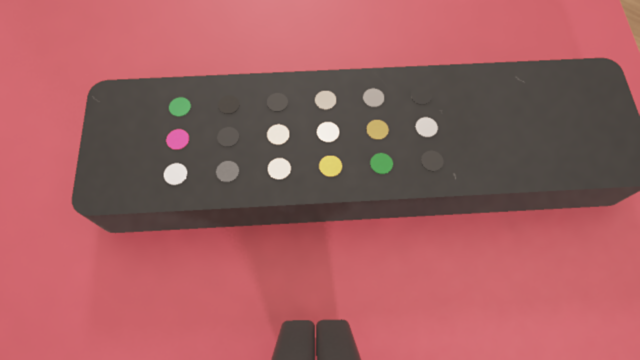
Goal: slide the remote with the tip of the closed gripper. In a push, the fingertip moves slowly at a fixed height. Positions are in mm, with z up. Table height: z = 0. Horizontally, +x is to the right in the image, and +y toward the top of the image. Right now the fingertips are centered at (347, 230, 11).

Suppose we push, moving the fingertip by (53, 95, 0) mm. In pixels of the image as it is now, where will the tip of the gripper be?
(461, 76)

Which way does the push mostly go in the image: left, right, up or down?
up

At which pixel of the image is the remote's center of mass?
(362, 143)

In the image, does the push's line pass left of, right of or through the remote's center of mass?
Right of it

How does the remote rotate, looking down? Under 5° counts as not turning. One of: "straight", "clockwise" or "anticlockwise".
anticlockwise
